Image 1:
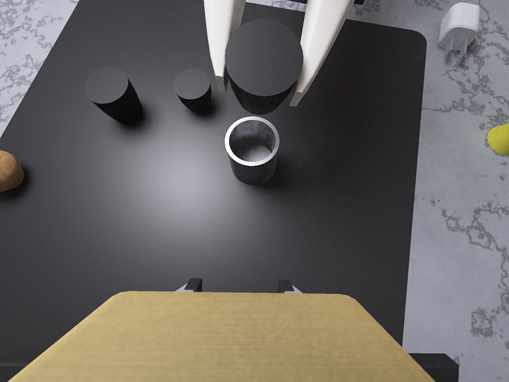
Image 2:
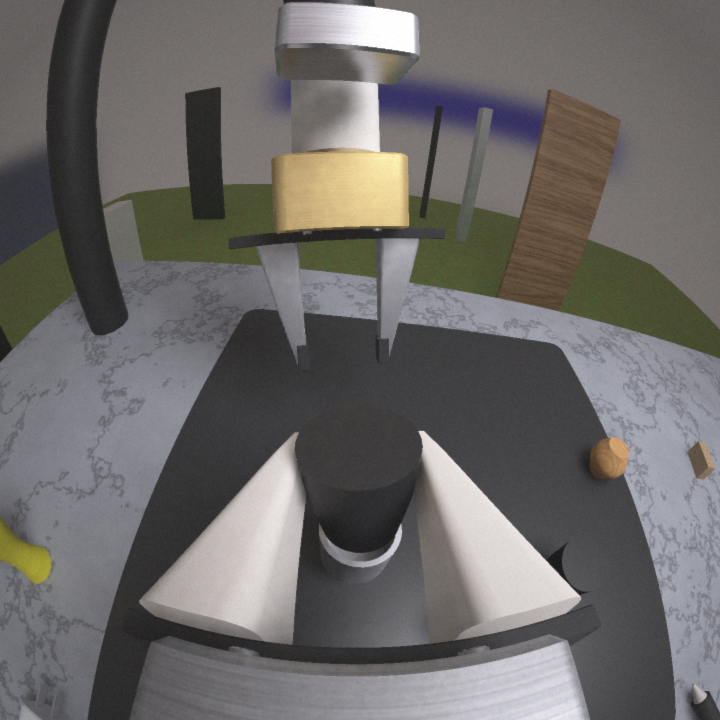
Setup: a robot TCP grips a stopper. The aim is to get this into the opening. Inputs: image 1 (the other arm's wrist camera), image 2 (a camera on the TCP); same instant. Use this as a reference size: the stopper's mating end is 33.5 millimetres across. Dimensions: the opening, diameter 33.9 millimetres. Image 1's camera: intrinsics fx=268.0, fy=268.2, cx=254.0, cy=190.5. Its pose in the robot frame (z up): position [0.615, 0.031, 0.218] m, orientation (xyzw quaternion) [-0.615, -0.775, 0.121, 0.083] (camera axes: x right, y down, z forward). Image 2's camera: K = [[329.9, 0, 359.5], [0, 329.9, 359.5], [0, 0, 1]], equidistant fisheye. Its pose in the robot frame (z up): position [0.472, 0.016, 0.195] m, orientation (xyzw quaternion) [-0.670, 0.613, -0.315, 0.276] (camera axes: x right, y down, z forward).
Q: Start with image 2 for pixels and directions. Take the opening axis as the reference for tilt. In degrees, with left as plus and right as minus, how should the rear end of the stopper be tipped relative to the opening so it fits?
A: -8°
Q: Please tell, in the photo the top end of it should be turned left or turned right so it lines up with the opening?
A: right
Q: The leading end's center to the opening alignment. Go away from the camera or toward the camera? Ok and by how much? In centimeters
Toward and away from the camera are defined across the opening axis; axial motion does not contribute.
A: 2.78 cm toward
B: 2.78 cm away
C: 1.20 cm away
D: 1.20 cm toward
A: C
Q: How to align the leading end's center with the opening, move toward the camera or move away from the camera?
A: away
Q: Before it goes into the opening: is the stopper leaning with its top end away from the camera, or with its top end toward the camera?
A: away
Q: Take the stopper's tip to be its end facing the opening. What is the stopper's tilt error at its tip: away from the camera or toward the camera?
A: The tip is off by 12° toward the camera.
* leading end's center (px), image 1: [259, 92]
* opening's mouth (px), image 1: [252, 140]
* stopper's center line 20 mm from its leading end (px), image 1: [261, 76]
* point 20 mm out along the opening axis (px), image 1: [251, 125]
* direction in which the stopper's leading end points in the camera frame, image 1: [-0.03, 0.04, 1.00]
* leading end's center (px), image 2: [360, 520]
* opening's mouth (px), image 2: [360, 528]
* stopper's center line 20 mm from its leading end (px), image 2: [359, 484]
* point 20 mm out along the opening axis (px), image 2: [364, 512]
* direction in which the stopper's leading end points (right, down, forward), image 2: [0.01, 0.89, 0.46]
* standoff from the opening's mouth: 3.99 cm
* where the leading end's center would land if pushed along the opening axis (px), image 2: [353, 550]
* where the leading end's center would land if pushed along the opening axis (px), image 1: [259, 127]
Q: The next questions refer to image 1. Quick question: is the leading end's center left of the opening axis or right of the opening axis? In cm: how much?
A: 0.58 cm right
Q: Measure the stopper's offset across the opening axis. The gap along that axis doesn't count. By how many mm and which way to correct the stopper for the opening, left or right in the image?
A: 5.8 mm left
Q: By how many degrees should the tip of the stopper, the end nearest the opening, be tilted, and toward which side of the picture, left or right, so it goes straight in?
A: 3° to the right
